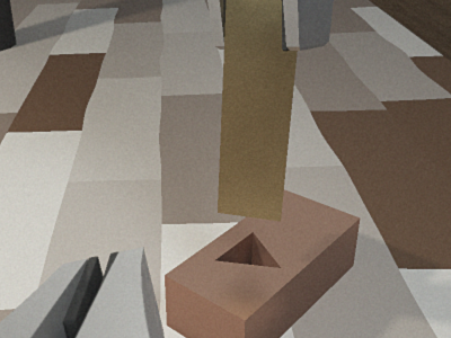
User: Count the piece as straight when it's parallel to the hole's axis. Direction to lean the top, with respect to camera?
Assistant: Toward the camera.
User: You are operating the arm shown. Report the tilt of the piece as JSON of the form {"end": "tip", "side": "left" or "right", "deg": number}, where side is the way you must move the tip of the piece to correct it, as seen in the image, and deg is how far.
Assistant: {"end": "tip", "side": "right", "deg": 2}
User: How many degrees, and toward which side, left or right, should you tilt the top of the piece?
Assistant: 2 degrees, left
